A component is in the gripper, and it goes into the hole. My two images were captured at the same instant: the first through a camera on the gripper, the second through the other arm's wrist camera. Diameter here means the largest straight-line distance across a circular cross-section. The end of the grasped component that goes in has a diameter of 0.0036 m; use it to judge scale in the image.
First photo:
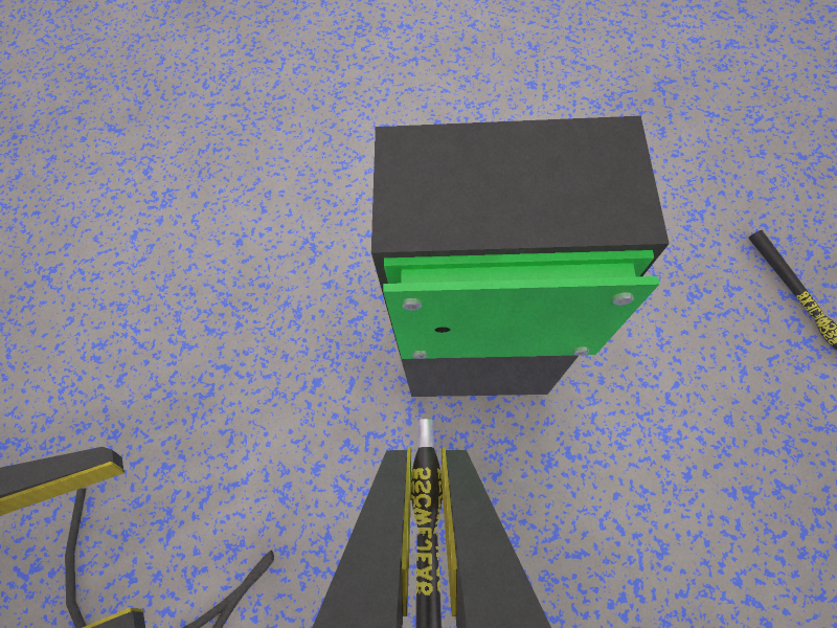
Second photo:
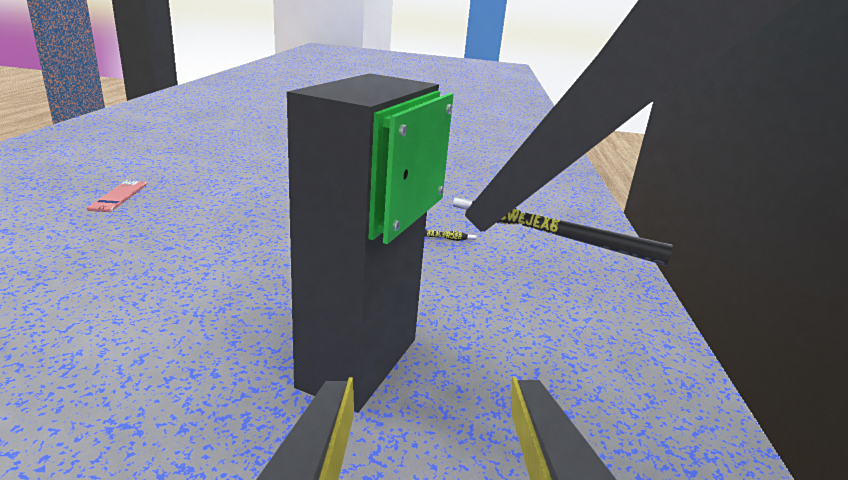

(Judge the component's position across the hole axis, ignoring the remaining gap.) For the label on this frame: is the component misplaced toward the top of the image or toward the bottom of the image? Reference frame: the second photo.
Bottom
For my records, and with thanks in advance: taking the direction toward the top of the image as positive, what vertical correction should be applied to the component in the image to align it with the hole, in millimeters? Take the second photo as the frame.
+5.4 mm
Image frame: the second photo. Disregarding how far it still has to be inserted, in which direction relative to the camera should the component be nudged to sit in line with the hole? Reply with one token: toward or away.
away
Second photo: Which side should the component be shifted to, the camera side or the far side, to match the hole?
The far side, 2.7 mm.
